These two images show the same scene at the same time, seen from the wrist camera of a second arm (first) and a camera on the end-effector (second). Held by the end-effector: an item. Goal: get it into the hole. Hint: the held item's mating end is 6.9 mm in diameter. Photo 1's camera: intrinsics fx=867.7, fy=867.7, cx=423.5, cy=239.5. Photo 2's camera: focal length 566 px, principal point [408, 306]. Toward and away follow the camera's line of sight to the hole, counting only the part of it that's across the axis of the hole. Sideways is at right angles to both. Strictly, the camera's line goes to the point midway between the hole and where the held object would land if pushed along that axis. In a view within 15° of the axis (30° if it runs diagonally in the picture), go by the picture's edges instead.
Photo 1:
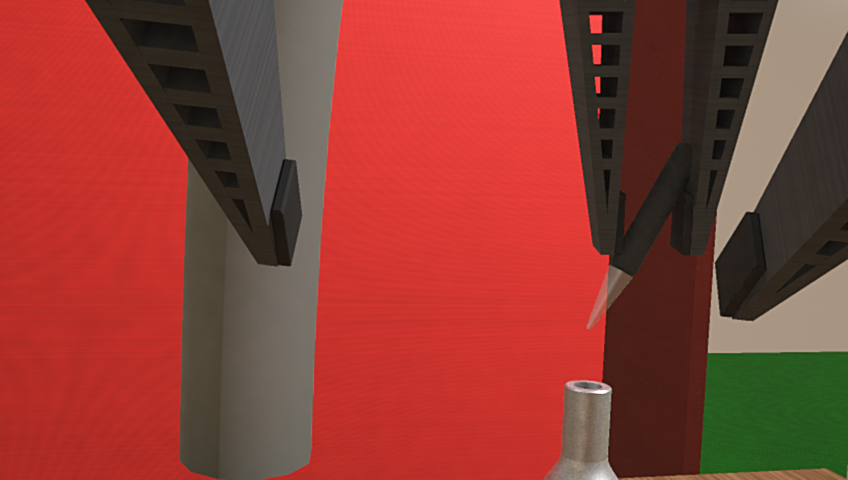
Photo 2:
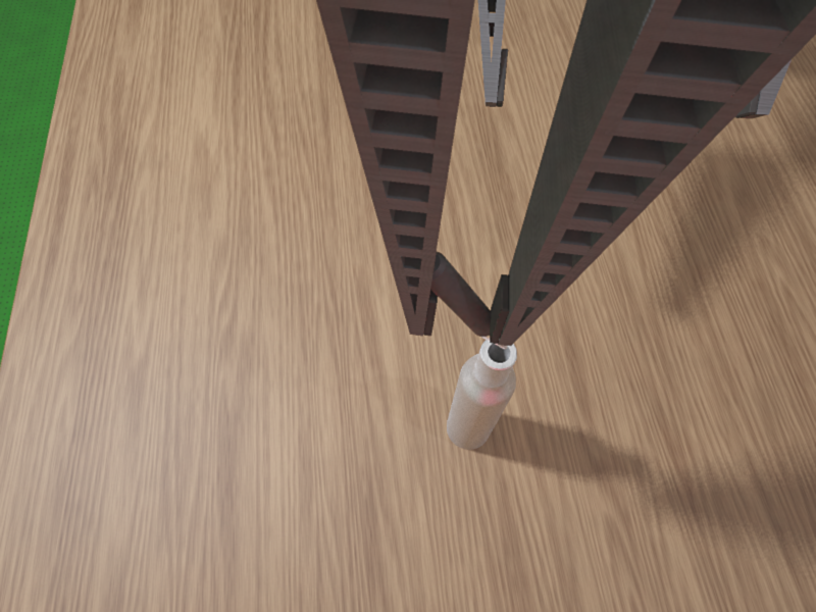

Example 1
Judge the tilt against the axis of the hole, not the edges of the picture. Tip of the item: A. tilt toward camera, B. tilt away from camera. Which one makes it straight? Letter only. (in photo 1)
B
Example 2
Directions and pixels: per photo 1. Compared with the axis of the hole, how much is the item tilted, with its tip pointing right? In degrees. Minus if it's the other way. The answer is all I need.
-26
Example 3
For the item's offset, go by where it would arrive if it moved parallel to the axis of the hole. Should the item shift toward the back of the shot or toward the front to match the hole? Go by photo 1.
Toward the front
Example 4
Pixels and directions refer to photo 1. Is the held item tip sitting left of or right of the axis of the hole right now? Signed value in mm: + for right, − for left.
-0.7
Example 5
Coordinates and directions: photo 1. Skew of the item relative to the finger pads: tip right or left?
left
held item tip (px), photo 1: [588, 328]
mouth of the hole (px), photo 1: [587, 385]
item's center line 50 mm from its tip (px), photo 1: [681, 164]
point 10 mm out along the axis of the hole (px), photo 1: [589, 348]
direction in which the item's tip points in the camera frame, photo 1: [-0.49, 0.87, 0.03]
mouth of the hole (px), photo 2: [499, 352]
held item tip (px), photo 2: [505, 347]
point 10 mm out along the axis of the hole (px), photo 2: [503, 340]
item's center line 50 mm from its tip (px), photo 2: [438, 274]
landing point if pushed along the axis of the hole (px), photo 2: [498, 363]
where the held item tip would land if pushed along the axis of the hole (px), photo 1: [585, 382]
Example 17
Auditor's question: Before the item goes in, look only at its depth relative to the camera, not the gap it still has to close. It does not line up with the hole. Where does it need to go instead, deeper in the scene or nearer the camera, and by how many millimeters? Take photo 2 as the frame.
Deeper in the scene, 3.8 mm
